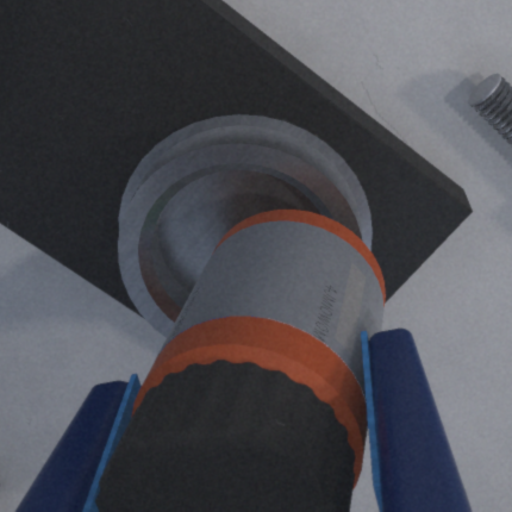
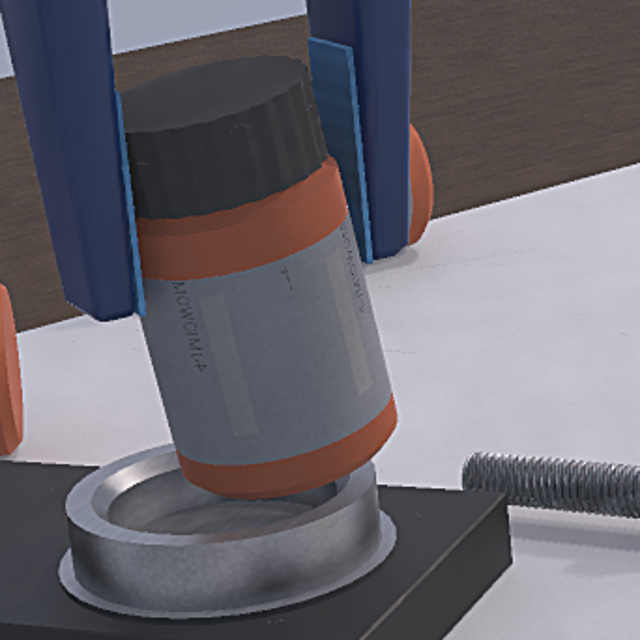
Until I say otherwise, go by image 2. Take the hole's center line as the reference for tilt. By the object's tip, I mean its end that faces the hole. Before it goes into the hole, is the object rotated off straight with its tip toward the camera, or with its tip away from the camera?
It's rotated with its tip away from the camera.

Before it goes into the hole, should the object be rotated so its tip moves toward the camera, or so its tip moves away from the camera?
It should be rotated so its tip moves toward the camera.

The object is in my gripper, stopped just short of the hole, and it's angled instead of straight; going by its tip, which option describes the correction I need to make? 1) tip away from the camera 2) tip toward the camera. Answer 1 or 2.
2

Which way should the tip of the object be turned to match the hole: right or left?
Left

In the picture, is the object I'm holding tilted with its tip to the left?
No

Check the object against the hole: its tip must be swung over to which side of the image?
Left

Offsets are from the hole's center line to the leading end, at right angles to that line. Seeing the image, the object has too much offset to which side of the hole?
The right

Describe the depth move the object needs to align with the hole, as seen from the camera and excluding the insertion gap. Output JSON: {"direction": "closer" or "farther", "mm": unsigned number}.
{"direction": "farther", "mm": 1.0}

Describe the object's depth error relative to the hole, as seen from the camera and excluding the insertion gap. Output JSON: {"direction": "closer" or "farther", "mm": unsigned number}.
{"direction": "closer", "mm": 1.0}
